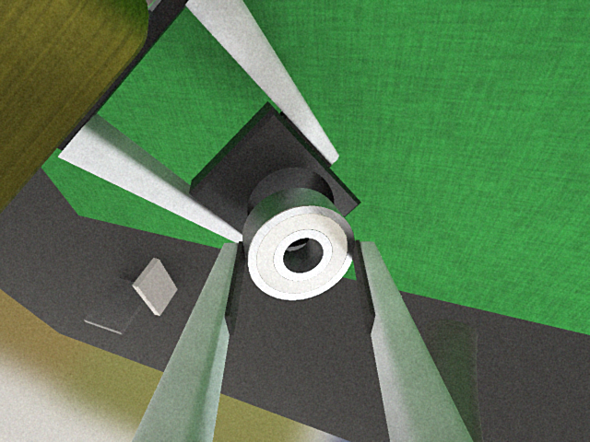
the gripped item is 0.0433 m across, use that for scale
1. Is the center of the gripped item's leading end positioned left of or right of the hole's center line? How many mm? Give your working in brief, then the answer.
Leading end at [292, 234], hole at [291, 209]
Gap along the axis ≈ 23.3 mm
Pushed straight in, it lands at [283, 210]
Its miss has a component of 8.2 px left
Scale that way ≈ 2.03 px/mm
Offset = 8.2 / 2.03 = 4.0 mm
Answer: left, 4.0 mm
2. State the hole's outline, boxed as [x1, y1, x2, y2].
[247, 167, 334, 247]
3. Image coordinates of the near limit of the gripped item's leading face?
[274, 192]
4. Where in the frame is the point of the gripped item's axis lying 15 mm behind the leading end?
[302, 253]
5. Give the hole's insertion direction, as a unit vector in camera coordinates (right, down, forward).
[-0.20, -0.46, 0.86]
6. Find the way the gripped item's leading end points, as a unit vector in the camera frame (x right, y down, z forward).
[-0.25, -0.45, 0.85]
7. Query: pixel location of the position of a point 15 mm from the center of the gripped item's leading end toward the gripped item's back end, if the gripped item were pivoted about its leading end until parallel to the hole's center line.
[300, 253]
